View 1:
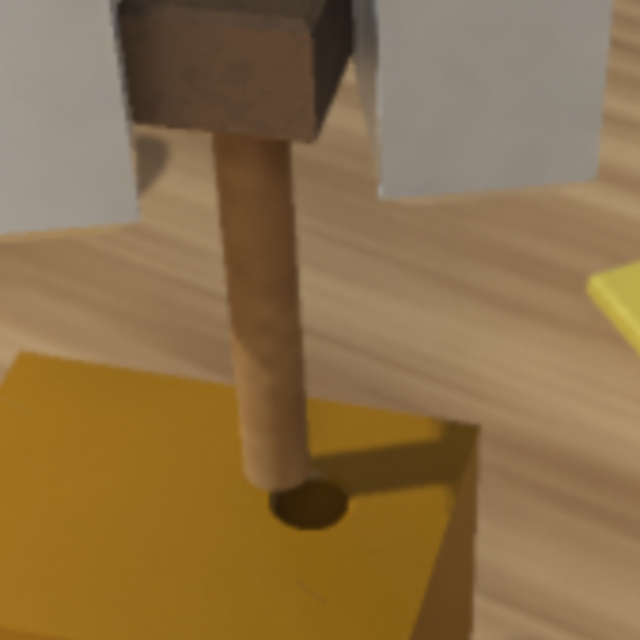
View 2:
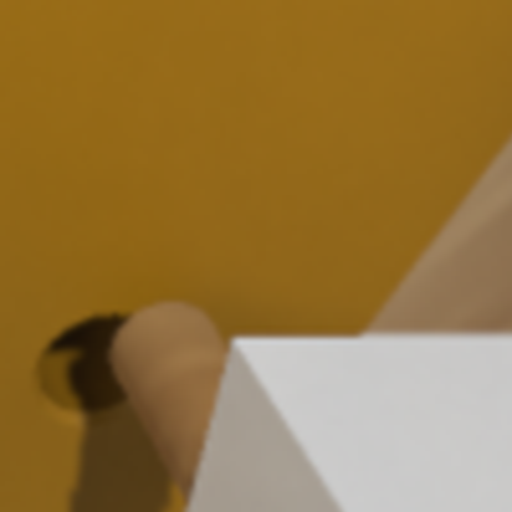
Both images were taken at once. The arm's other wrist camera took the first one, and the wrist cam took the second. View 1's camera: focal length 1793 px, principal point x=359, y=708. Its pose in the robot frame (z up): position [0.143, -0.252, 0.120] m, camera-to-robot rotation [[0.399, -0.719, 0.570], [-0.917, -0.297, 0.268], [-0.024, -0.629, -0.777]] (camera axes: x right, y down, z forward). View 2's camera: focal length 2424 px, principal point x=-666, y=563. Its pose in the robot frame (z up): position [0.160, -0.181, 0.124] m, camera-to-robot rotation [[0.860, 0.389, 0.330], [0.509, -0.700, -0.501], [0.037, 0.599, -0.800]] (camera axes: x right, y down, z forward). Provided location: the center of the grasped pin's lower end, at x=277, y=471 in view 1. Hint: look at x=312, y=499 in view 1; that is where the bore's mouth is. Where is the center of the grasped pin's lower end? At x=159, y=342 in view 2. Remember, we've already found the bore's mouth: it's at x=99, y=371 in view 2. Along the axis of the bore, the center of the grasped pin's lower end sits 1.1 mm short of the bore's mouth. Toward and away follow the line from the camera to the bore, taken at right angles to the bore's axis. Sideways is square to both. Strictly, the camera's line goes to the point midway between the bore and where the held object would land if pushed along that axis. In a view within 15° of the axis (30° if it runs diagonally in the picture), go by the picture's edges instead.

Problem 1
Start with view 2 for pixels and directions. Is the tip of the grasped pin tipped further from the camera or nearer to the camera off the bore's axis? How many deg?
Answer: 0°
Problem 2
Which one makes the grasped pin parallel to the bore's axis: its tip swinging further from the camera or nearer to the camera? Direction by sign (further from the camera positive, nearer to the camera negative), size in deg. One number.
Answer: 0
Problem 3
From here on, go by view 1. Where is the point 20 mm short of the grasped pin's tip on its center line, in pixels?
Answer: x=258, y=227
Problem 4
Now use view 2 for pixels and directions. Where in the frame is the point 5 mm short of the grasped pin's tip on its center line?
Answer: x=196, y=405
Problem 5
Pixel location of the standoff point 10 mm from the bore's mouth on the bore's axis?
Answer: x=169, y=500
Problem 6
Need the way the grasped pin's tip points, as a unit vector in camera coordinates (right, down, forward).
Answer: [-0.04, -0.60, 0.80]
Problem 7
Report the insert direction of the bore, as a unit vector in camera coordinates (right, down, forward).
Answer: [-0.04, -0.60, 0.80]
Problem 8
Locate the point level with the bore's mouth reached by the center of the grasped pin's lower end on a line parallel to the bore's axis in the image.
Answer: x=152, y=329
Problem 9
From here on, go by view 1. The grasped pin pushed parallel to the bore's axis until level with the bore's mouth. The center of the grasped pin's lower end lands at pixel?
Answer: x=278, y=483
